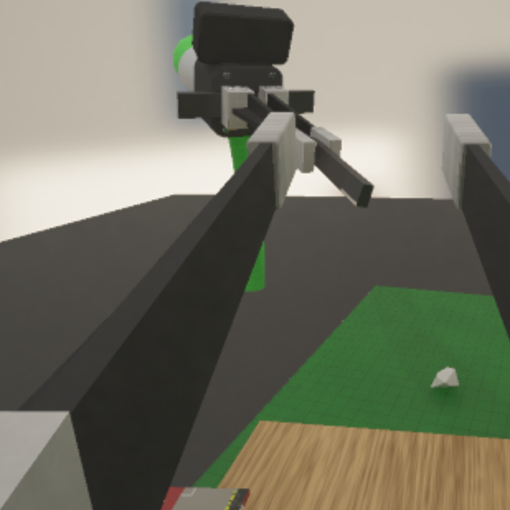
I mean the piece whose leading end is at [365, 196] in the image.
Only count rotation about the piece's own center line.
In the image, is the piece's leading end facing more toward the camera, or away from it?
toward

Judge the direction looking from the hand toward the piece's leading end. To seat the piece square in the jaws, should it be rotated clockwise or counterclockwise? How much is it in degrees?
clockwise, 15 degrees
